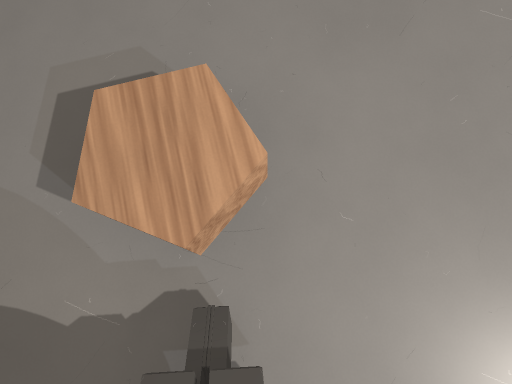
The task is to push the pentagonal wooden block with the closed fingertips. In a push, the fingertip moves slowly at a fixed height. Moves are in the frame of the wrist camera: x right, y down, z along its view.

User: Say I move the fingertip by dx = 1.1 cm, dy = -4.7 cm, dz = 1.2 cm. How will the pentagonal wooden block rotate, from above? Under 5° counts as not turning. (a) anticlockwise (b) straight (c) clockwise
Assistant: a

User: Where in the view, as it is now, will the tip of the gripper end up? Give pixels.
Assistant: (245, 187)

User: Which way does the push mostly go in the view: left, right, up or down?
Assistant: up

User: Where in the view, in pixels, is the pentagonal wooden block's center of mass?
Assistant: (174, 161)

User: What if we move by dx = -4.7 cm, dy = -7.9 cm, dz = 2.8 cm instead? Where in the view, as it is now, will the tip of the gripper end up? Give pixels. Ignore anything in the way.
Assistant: (115, 114)

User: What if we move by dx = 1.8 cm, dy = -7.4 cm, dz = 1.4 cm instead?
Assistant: (261, 120)
